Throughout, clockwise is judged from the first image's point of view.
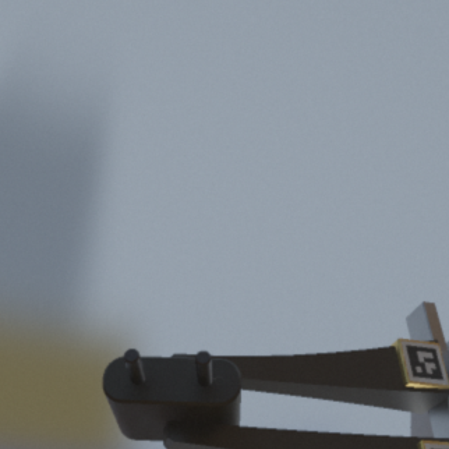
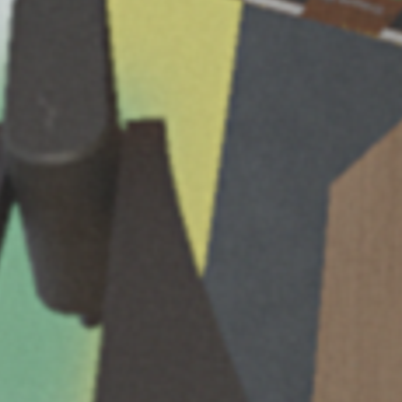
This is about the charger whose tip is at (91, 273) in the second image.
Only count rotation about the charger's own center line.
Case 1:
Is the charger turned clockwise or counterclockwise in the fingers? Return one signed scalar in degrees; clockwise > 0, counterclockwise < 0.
4
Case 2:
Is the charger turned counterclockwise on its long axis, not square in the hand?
No
